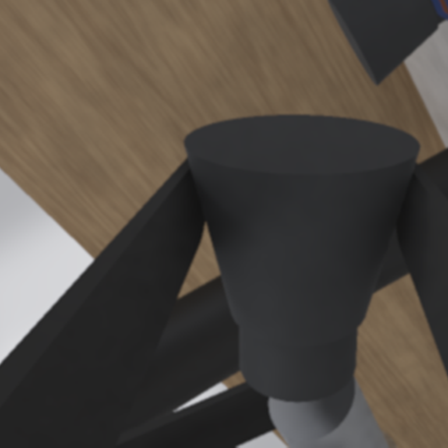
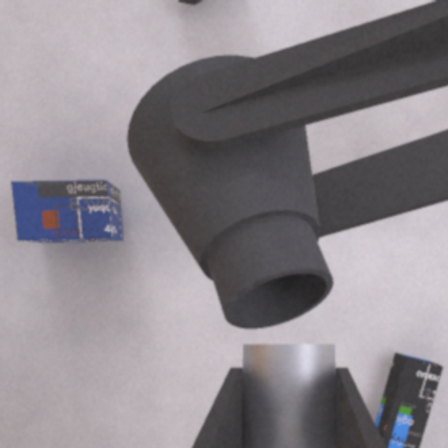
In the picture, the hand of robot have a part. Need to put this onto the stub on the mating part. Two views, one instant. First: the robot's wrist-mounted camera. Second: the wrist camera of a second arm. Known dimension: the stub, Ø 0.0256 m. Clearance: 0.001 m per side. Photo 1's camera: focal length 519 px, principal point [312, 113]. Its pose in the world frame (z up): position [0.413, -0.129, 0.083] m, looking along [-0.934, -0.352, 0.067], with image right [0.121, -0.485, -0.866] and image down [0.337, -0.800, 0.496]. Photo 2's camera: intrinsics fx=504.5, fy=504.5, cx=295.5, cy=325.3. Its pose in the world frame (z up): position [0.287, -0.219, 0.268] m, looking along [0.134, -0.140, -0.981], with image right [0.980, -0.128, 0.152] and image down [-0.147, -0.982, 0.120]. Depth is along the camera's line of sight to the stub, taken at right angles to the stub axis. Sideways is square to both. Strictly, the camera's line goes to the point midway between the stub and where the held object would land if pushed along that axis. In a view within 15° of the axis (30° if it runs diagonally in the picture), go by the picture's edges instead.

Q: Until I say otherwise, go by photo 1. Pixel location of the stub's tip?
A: [311, 392]

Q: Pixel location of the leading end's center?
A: [297, 359]

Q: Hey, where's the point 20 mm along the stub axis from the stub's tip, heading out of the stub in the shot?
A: [287, 351]

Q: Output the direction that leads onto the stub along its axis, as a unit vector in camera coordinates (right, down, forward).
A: [0.31, 0.81, 0.50]

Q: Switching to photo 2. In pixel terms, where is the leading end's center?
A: [280, 301]

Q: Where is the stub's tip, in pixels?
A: [289, 344]

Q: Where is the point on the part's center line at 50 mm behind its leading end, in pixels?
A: [230, 166]

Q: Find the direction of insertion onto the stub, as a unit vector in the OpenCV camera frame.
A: [0.00, 1.00, -0.05]

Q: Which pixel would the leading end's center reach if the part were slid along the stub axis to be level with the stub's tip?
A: [280, 344]

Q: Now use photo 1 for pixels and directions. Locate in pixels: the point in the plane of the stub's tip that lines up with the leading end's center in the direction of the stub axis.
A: [311, 383]

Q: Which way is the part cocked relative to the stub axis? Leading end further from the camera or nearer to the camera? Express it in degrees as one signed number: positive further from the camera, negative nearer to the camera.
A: -10

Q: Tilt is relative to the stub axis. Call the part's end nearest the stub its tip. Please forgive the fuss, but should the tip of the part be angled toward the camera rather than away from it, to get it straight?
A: No

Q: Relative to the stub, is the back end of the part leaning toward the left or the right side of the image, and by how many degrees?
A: Toward the right side, 26 degrees

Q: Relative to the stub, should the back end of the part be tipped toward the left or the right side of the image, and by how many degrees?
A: Toward the left side, 26 degrees

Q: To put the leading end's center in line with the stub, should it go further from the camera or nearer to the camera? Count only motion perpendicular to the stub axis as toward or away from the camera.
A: Nearer

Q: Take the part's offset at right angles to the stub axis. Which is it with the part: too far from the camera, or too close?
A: Too far from the camera, 2 mm.
